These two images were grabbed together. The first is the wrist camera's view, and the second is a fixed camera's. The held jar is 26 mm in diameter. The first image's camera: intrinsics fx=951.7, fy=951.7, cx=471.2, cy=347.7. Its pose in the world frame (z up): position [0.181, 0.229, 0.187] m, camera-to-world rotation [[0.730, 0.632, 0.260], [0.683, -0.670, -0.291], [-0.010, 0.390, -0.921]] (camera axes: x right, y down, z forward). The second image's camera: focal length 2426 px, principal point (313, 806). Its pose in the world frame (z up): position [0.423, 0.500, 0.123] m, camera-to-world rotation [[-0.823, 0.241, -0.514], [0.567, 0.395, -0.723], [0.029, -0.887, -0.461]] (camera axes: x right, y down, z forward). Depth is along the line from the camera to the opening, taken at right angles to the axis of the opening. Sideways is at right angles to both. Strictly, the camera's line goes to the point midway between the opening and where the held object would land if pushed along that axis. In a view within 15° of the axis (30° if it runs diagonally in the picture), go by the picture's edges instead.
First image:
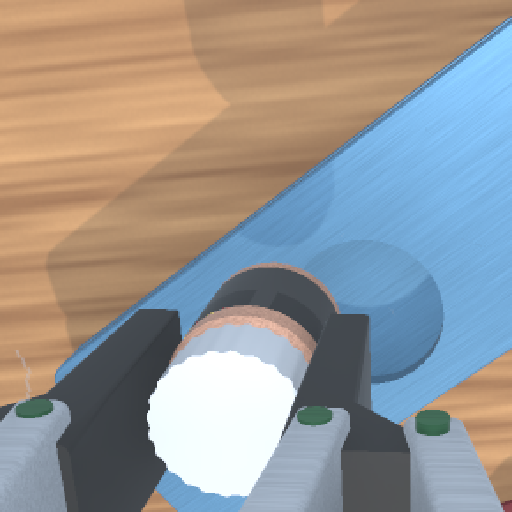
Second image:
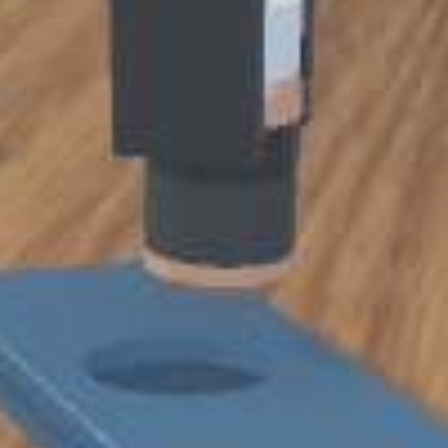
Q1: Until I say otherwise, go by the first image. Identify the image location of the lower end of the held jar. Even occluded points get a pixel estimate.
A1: (277, 322)
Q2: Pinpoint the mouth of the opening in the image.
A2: (366, 314)
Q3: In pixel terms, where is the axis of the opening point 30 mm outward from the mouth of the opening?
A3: (348, 373)
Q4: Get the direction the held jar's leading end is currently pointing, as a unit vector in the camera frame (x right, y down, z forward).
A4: [-0.03, -0.36, 0.93]
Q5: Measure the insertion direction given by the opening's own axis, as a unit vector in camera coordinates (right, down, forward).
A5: [0.01, -0.39, 0.92]
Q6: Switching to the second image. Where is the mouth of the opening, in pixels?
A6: (178, 365)
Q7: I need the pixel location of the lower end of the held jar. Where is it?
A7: (217, 273)
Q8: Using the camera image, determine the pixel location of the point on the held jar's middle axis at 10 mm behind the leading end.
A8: (219, 216)
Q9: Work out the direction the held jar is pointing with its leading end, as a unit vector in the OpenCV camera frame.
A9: [-0.05, 0.86, 0.50]
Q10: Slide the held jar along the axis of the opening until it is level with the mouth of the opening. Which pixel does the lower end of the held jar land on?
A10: (217, 340)
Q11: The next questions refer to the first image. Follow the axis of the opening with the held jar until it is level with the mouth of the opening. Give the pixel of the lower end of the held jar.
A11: (288, 302)
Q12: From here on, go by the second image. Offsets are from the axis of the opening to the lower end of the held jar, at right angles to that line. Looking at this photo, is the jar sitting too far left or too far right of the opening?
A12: It's sitting too far right.
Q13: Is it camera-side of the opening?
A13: No.
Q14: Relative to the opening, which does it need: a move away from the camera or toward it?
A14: toward
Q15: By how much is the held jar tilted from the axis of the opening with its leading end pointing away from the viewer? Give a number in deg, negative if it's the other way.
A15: 3
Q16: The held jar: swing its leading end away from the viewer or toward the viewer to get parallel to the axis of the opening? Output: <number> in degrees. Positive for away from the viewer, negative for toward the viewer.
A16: -3
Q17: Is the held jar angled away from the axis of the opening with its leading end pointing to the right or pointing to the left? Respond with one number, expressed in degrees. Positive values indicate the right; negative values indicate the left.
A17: -1
